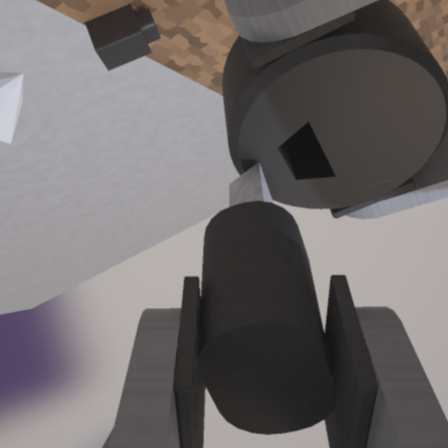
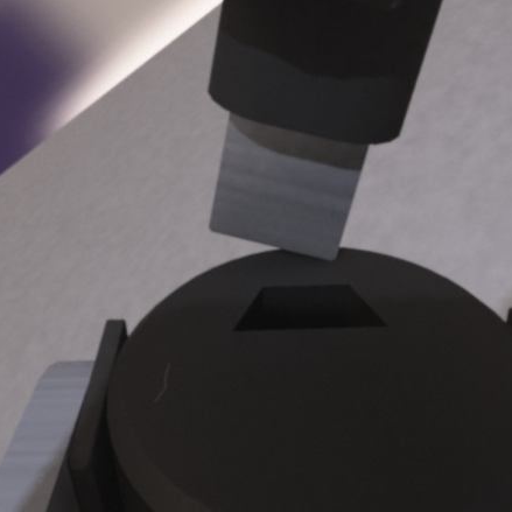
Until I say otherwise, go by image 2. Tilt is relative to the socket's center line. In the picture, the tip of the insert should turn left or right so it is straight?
right

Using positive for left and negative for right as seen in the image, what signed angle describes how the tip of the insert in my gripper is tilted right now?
13.0°

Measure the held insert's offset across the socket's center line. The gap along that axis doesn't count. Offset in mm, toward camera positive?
-11.1 mm

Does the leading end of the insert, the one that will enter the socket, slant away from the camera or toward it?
away

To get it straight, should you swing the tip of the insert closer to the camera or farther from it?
closer

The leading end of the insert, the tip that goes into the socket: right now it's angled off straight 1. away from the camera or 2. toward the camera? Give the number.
1

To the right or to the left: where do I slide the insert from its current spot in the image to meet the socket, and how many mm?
To the right, 3.2 mm

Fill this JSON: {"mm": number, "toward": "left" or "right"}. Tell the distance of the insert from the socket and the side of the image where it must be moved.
{"mm": 3.2, "toward": "right"}

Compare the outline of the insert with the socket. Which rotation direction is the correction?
Counterclockwise

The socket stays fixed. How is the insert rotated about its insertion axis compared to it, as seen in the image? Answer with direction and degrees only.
clockwise 8.4 degrees

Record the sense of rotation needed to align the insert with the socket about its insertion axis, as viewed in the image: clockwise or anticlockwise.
anticlockwise
